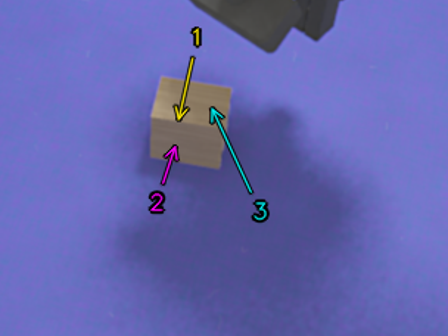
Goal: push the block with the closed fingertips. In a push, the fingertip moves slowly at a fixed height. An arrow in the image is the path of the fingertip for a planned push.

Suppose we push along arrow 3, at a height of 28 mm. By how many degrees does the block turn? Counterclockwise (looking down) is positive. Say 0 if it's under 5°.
42
